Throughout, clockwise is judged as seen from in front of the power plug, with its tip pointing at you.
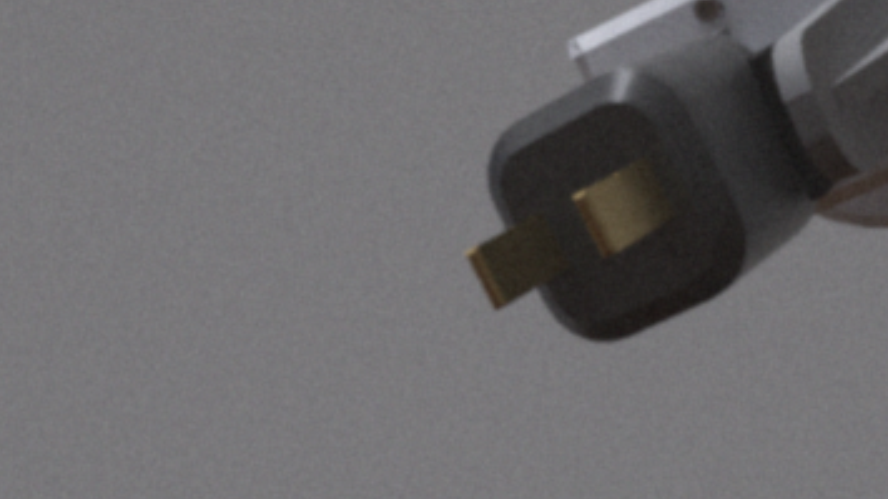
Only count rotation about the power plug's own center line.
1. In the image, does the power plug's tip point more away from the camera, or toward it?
Toward

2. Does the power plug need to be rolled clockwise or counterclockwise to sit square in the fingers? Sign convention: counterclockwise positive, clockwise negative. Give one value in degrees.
-3

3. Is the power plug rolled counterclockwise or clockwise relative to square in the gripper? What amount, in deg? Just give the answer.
Counterclockwise, 3°
